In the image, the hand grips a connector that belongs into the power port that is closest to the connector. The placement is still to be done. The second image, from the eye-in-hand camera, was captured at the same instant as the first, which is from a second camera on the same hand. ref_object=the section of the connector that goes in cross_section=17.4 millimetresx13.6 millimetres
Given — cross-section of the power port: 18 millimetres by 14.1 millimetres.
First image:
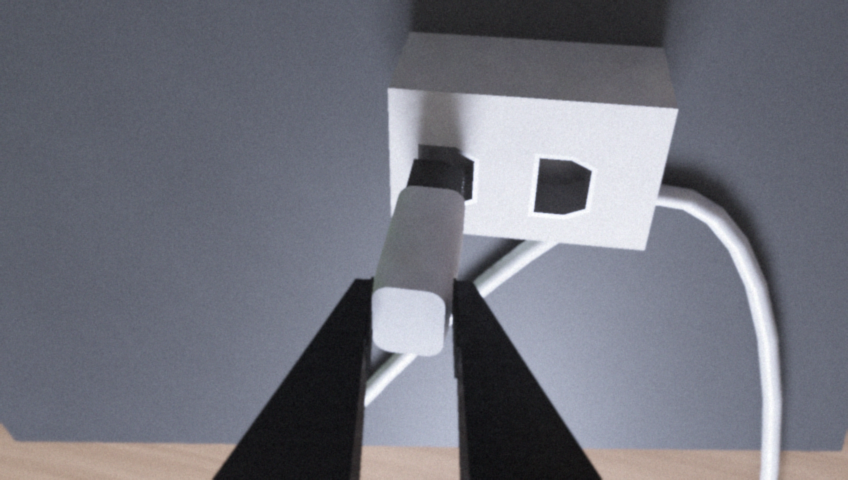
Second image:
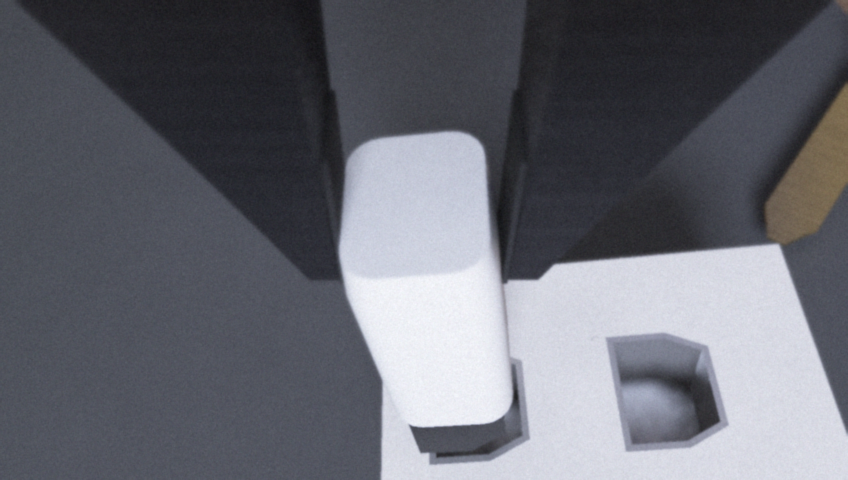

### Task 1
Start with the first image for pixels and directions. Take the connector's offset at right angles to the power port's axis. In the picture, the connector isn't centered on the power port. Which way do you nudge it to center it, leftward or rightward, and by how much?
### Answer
Rightward, 2 mm

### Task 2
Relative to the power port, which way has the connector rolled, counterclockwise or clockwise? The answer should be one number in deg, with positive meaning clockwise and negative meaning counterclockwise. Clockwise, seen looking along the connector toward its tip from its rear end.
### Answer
+1

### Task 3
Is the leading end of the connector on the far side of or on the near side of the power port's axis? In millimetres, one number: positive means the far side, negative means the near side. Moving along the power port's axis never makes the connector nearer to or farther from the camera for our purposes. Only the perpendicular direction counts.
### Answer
+1

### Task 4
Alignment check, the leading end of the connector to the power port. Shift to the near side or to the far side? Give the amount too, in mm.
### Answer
1 mm to the near side

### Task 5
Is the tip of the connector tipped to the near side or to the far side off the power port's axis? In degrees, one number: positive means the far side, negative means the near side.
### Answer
0
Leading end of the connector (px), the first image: x=438, y=187
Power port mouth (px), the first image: x=447, y=178
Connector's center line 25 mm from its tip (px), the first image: x=425, y=245
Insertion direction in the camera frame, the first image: [0.14, -0.62, 0.77]
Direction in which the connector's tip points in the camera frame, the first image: [0.14, -0.62, 0.77]
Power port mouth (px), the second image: x=476, y=402
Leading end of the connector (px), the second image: x=461, y=399
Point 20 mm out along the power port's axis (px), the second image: x=465, y=345
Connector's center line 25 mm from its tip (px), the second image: x=443, y=323
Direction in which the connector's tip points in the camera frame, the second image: [0.14, 0.58, 0.80]
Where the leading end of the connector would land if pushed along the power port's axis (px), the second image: x=464, y=408
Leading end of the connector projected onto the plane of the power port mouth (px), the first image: x=440, y=180
